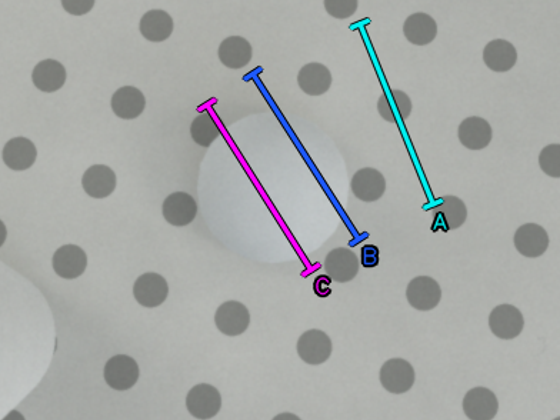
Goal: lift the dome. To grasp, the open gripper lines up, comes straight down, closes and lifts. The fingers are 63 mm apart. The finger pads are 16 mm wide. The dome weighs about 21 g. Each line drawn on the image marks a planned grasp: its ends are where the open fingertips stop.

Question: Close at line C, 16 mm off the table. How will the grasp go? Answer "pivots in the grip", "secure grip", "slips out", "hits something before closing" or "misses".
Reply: slips out
